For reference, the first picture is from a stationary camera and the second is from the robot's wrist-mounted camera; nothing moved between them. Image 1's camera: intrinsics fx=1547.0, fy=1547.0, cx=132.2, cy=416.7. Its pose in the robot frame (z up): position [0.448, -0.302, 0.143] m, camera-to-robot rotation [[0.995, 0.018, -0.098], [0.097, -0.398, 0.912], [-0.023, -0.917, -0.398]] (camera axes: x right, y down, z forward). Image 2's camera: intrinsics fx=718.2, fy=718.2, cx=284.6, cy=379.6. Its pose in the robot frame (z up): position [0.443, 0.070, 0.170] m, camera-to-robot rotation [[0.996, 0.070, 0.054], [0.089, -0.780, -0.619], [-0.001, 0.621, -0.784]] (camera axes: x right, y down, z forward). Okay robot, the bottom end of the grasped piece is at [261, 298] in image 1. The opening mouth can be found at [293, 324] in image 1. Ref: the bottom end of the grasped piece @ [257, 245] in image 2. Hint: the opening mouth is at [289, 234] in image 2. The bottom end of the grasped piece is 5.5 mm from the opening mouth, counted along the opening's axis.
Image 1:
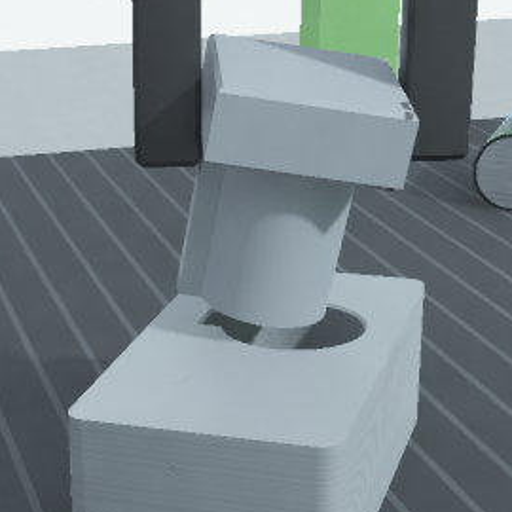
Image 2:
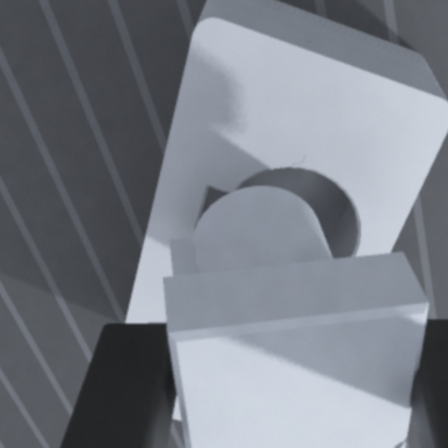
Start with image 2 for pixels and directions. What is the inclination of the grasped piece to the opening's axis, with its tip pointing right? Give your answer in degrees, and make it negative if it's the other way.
-10.1
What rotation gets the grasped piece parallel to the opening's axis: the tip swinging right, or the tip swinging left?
Right
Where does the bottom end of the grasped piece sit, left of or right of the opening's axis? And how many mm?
Left, 6.6 mm
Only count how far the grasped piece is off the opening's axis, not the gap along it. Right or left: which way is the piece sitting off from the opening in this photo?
left
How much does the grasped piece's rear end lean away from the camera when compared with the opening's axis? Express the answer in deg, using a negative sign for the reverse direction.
5.2
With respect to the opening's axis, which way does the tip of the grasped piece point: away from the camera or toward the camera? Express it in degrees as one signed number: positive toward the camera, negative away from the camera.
5.2
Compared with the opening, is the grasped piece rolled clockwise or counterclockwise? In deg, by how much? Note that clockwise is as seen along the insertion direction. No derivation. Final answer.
Counterclockwise, 19.3°
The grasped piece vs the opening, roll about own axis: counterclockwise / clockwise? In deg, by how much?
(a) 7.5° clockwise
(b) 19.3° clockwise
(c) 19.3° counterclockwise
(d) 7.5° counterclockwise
c
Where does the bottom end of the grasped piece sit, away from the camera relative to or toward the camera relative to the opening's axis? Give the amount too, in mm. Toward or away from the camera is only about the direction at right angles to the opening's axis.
Toward, 0.3 mm
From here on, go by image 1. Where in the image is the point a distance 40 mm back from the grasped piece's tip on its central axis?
[301, 111]
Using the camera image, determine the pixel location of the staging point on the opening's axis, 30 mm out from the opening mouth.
[296, 181]
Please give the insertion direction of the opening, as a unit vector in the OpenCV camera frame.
[0.02, 0.92, 0.40]
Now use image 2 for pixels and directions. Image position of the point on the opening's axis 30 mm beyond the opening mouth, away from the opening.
[290, 312]
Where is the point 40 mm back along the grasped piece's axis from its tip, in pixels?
[292, 379]
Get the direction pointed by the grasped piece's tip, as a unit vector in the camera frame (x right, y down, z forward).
[-0.17, -0.68, 0.71]
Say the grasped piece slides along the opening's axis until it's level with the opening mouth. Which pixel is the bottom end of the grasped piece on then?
[258, 232]
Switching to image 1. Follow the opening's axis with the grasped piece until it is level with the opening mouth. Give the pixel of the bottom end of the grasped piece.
[261, 323]
